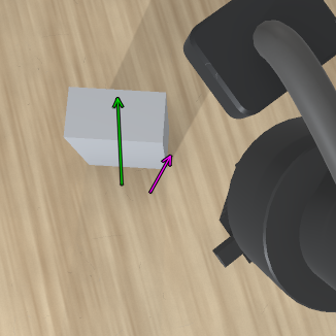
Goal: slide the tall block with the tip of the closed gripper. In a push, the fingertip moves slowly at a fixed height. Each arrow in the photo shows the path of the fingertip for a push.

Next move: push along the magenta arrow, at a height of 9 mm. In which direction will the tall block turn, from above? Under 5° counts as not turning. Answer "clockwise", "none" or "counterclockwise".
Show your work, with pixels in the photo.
The push goes from [150, 192] to [170, 156].
In the photo, it goes mostly up.
The center of mass is at [123, 132]. Projected to the push's height, it's at [128, 144].
The push's line passes right of the center of mass.
Pushing up, right of the center of mass, turns it counterclockwise.
Answer: counterclockwise
